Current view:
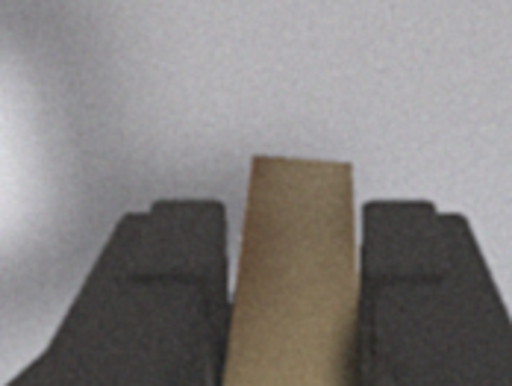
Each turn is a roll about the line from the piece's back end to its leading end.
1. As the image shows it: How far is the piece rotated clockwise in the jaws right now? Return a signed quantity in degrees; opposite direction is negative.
5.1

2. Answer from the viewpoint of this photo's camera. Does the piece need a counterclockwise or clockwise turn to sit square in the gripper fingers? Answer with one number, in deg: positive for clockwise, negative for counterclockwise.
-5.1

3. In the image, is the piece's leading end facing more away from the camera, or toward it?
away

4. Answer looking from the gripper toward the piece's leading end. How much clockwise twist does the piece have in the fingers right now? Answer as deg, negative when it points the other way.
5.1

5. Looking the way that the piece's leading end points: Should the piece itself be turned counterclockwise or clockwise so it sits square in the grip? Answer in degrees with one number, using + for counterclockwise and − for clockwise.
5.1
